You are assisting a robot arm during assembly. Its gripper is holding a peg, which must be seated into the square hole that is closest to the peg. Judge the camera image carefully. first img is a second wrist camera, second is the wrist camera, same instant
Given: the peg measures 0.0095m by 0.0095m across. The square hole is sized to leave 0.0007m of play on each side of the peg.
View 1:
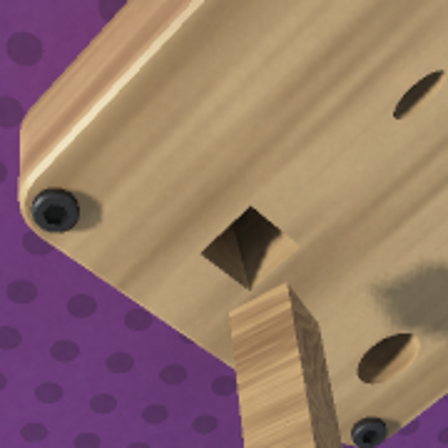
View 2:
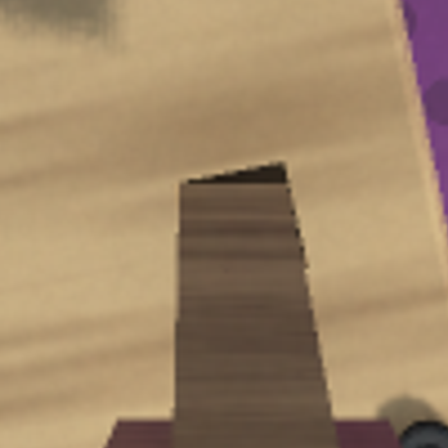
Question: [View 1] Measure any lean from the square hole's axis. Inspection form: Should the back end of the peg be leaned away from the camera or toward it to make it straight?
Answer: The back end should be leaned 3.7° toward the camera.
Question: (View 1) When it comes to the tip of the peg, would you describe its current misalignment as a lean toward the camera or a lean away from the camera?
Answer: Toward
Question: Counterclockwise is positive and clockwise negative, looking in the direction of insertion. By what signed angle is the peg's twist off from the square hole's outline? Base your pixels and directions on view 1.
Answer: -13.2°
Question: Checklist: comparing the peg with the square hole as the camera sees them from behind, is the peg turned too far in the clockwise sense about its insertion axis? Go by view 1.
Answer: Yes
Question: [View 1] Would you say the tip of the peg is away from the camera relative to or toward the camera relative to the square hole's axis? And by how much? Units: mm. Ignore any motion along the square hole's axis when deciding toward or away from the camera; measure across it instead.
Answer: away, 3 mm
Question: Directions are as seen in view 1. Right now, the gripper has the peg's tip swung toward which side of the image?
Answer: Right
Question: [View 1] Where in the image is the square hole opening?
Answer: (250,249)
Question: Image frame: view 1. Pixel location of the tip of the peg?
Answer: (274,314)
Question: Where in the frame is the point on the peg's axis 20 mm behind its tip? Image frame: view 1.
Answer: (289,416)
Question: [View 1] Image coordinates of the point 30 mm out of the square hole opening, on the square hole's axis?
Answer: (285,379)
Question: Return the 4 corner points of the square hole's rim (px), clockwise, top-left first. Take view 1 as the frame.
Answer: (199,253), (250,205), (300,246), (250,291)
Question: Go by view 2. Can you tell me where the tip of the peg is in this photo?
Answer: (233,233)
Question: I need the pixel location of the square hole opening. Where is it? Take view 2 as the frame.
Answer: (240,226)
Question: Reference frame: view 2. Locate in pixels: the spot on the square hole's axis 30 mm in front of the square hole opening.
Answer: (213,343)
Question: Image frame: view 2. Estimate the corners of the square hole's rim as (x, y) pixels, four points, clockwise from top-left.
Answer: (171,183), (283,161), (308,268), (197,289)
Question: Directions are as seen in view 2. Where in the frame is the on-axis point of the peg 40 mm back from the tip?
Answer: (245,399)
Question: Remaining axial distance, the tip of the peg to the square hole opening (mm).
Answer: 12 mm
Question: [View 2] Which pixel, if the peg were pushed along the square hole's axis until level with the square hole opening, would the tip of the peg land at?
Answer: (243,192)
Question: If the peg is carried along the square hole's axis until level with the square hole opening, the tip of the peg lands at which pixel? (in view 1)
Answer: (260,265)
